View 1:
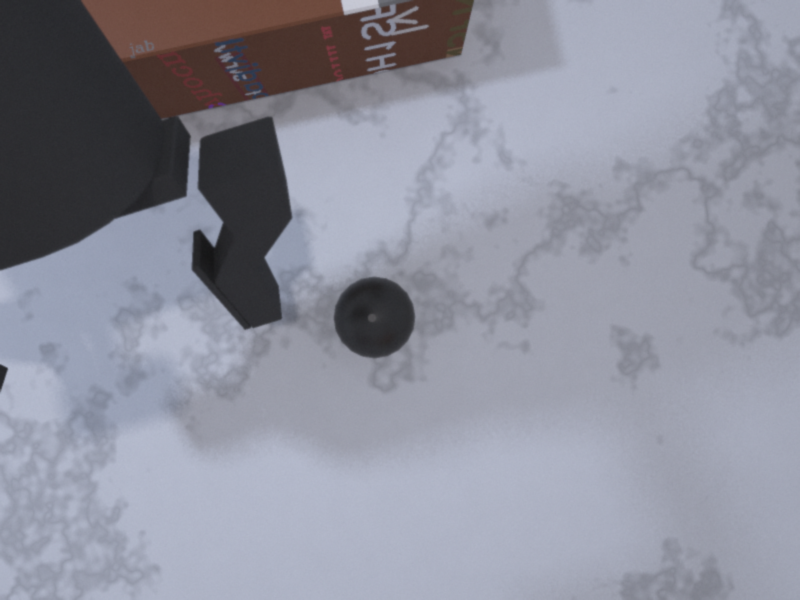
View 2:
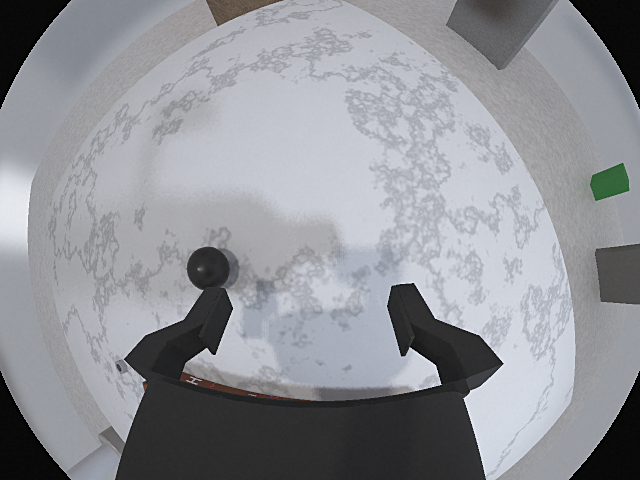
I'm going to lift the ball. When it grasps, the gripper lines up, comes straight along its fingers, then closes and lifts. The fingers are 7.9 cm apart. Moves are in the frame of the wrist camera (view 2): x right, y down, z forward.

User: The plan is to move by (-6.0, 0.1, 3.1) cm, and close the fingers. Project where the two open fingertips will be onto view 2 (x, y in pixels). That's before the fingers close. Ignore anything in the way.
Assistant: (175, 281) and (276, 284)

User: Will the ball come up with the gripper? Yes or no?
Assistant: No

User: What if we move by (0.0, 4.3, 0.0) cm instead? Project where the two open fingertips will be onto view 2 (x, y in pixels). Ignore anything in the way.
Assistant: (238, 369) and (381, 371)

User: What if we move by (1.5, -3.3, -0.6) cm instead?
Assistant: (252, 231) and (423, 226)

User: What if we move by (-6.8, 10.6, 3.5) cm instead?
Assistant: (192, 391) and (275, 407)

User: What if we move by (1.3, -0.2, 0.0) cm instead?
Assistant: (253, 296) and (413, 290)
